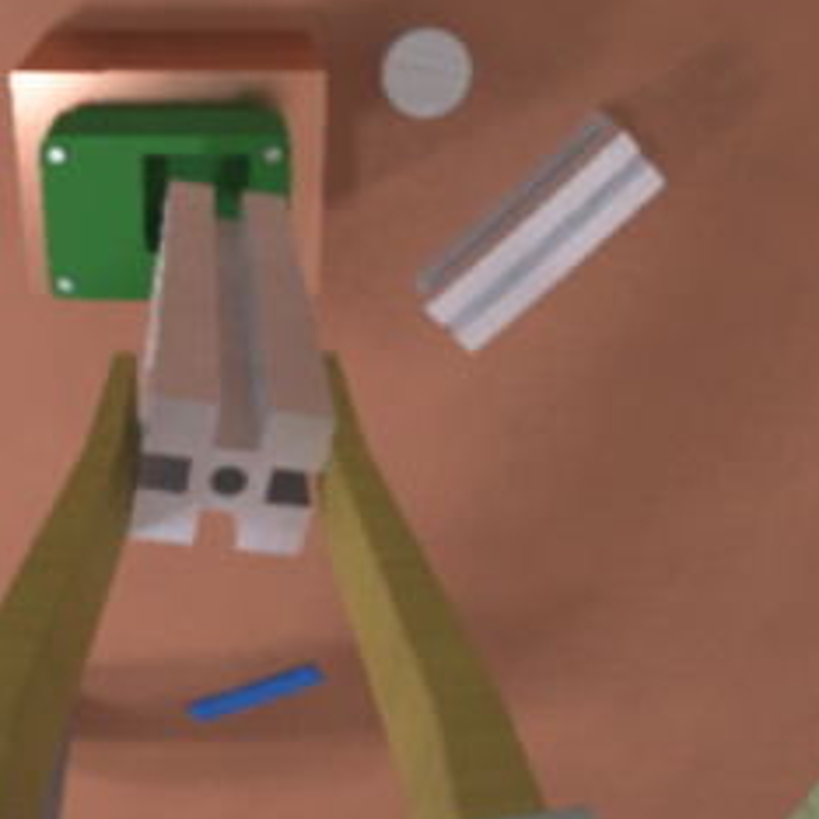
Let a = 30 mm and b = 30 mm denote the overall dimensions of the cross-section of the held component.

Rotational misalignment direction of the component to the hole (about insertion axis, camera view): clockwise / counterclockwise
clockwise
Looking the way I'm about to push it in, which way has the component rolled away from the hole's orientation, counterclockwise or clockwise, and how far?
Clockwise, 10°.
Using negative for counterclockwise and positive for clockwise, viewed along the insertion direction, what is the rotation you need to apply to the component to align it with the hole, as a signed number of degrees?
-10°
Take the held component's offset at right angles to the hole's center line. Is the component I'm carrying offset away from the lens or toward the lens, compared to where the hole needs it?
It's offset toward the lens.
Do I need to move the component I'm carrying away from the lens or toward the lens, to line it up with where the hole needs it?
I need to move it away from the lens.
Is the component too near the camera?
Yes
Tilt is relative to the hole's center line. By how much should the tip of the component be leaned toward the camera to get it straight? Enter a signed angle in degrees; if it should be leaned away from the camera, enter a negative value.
2°
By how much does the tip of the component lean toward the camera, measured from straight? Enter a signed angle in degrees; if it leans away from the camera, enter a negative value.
-2°
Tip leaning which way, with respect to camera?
Away from the camera.
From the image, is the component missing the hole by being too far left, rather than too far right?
No
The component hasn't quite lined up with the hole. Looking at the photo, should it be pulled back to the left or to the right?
It should be pulled back to the left.
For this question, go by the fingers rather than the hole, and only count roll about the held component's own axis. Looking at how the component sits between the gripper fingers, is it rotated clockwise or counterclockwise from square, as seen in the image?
Clockwise
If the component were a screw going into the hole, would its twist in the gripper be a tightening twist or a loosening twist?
It would be a tightening twist of 10 degrees.
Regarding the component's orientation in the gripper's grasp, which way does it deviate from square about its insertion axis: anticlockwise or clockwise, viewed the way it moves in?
Clockwise
